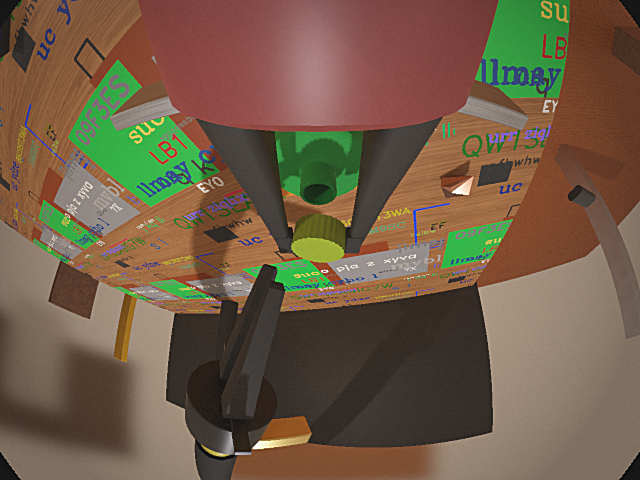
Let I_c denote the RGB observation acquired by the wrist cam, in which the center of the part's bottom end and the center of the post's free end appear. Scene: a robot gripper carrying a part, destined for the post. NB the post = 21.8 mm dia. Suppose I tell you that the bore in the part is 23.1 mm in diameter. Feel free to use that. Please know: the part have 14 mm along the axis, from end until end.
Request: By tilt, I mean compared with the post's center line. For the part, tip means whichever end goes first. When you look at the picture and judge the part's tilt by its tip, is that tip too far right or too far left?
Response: The tip is too far right.
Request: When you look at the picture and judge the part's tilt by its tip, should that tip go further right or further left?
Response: The tip should go further left.
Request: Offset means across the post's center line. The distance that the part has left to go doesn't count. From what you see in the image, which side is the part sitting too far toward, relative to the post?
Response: The right
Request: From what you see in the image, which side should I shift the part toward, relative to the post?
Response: The left
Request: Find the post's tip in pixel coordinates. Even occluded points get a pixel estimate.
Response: [318, 194]
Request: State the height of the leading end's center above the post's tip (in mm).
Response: 21.6
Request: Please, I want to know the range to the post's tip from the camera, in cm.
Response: 13.9 cm
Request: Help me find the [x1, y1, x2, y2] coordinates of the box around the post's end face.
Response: [300, 181, 336, 205]
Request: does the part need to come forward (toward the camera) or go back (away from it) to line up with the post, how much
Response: forward, 3.3 mm
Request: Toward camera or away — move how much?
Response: 3.3 mm toward the camera.
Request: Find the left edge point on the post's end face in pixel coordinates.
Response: [300, 194]
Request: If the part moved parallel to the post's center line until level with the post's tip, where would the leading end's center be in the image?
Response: [320, 197]
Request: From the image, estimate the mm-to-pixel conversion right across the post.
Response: 1.7
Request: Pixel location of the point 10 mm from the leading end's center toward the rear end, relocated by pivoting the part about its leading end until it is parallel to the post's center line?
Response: [320, 244]
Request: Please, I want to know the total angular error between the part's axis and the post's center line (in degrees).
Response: 7
